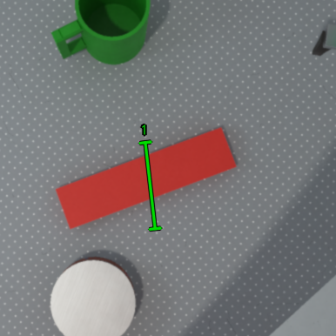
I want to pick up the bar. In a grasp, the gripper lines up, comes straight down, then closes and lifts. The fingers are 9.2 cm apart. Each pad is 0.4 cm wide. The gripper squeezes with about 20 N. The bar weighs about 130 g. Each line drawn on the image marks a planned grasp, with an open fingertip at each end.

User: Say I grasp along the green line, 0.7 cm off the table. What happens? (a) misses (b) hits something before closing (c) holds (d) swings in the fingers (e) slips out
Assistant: c
